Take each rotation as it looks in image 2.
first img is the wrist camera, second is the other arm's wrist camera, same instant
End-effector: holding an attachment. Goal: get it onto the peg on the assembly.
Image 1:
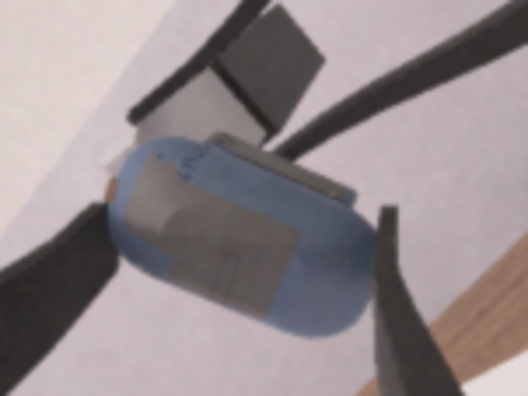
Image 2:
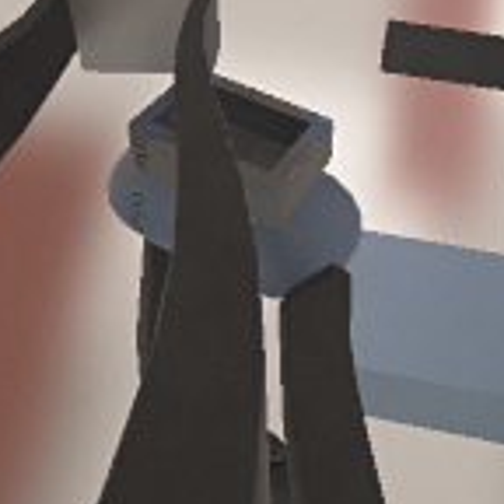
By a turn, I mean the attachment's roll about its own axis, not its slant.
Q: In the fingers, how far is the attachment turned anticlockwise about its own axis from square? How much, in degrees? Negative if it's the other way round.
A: +24
